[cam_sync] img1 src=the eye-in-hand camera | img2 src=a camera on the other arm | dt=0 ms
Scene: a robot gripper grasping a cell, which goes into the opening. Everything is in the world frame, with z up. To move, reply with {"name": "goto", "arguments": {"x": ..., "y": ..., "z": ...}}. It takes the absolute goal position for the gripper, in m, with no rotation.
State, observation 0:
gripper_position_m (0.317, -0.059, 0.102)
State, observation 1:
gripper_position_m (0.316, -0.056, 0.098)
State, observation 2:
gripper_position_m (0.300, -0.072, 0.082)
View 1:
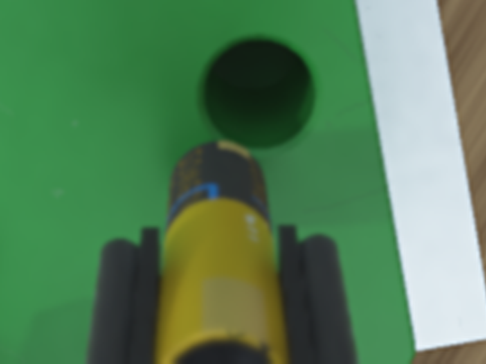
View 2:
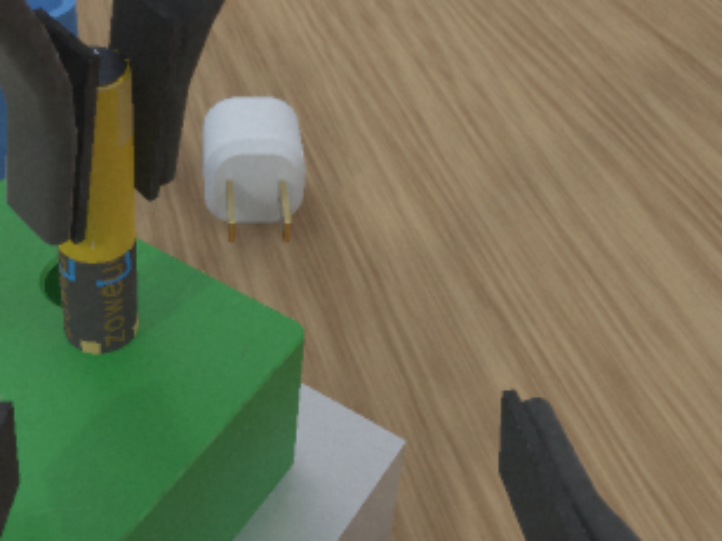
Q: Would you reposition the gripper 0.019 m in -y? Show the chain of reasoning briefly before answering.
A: Now at (0.300, -0.072, 0.082)
Move by (0.000, -0.019, 0.000)
x: 0.300 + 0.000 = 0.300
y: -0.072 - 0.019 = -0.091
z: 0.082 + 0.000 = 0.082
Answer: {"name": "goto", "arguments": {"x": 0.300, "y": -0.091, "z": 0.082}}

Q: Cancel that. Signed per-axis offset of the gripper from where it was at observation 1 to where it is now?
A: (-0.016, -0.016, -0.016)
